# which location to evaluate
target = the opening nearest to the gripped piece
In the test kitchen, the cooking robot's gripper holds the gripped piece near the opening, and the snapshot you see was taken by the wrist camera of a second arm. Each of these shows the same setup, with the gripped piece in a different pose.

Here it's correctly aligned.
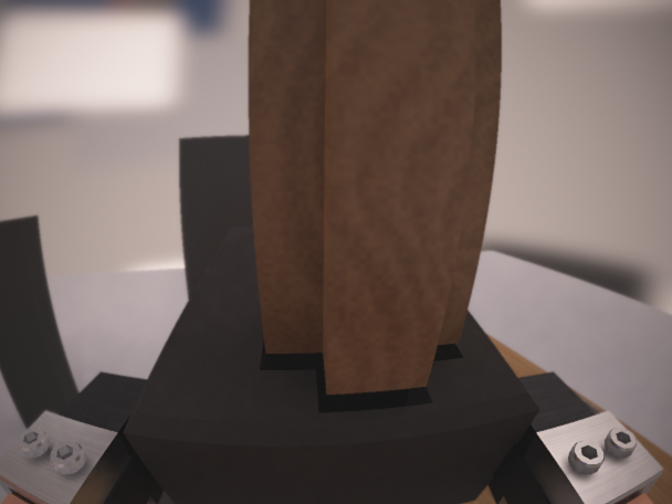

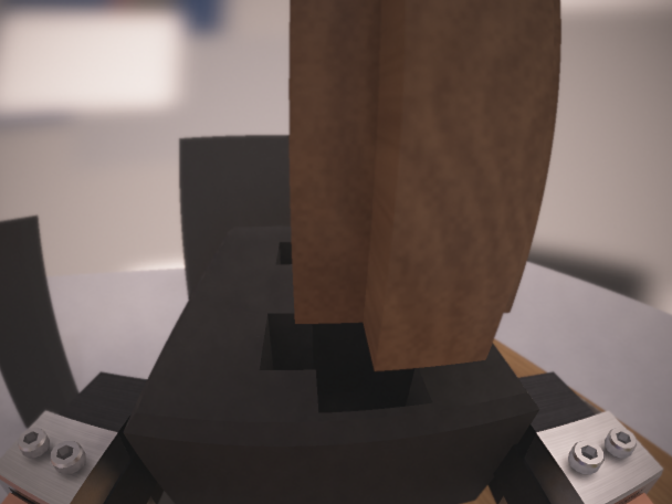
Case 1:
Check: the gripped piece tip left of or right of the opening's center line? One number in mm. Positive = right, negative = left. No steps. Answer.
6
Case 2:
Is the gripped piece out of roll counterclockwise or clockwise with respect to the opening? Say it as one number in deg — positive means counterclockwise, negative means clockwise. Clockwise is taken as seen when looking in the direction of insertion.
-1
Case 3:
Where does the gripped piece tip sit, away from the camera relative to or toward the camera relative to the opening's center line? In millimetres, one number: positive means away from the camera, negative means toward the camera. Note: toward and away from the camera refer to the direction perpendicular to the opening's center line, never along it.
-3
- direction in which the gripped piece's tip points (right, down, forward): [-0.01, 0.88, 0.47]

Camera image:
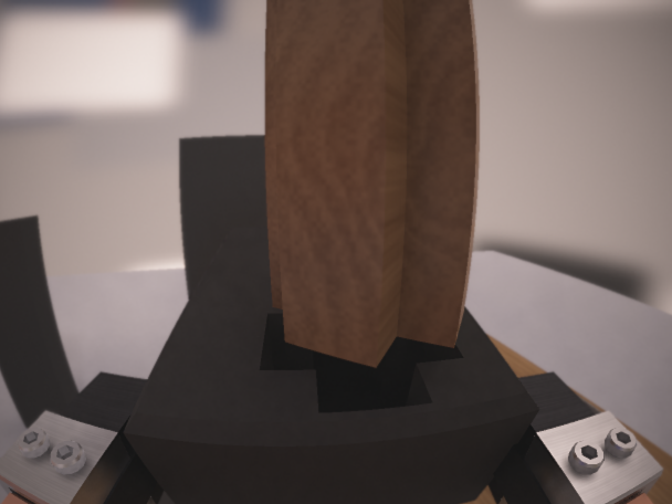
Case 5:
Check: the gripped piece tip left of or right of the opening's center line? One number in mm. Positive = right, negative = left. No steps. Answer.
1
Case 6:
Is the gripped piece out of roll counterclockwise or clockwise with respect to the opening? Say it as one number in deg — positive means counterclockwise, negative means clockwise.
-32
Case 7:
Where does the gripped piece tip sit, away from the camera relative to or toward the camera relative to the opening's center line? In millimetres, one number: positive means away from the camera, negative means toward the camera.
2
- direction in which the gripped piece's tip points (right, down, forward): [0.01, 0.95, 0.30]
